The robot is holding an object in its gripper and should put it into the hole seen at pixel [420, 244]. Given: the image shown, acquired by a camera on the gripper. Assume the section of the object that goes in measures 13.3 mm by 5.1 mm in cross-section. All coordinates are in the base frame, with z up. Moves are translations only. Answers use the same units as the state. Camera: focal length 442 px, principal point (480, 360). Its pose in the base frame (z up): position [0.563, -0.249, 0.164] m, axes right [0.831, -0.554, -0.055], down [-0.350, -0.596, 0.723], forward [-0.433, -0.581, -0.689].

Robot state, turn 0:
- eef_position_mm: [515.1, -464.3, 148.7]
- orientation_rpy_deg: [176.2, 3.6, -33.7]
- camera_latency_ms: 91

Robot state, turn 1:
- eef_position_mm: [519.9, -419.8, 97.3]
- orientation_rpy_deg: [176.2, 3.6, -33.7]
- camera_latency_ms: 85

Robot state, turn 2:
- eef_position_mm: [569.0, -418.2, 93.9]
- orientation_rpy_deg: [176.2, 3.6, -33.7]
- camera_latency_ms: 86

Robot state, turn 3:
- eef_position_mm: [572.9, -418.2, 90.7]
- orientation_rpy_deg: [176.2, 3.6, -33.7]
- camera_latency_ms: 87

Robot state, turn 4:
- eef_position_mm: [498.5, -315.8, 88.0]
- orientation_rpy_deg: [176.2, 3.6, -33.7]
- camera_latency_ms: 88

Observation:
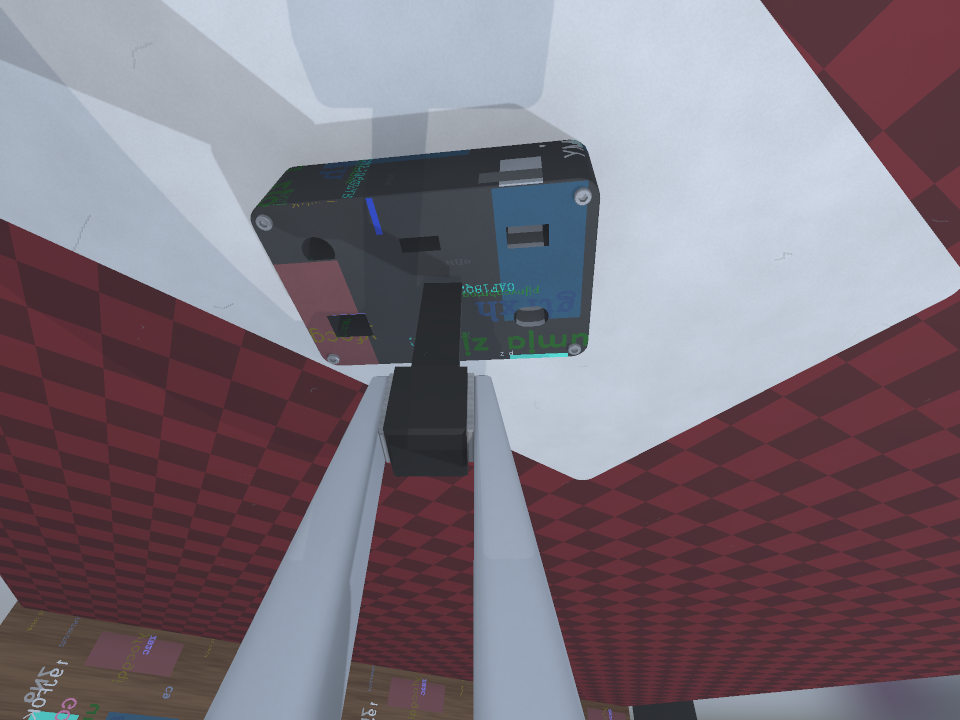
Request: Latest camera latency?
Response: 88 ms
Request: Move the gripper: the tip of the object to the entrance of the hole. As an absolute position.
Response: [499.0, -300.4, 81.2]
